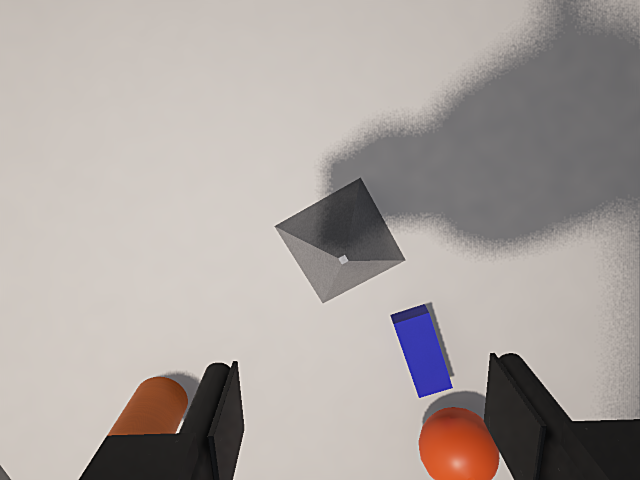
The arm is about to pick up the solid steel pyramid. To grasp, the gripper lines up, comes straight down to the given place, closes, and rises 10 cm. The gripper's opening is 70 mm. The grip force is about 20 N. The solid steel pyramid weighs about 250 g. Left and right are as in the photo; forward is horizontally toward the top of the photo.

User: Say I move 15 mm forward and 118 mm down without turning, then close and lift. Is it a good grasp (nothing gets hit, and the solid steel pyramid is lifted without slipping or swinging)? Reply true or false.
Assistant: false

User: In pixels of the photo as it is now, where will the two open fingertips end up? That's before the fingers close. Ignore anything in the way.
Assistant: (277, 230) and (408, 225)

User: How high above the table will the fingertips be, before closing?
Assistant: 17 mm

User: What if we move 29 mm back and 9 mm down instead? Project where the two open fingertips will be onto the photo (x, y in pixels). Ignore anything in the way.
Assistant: (251, 453) and (465, 446)

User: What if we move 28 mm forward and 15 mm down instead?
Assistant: (246, 283) and (480, 275)

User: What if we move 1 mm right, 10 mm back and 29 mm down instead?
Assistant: (260, 366) and (456, 359)

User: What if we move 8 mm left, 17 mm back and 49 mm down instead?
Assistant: (243, 352) and (416, 347)
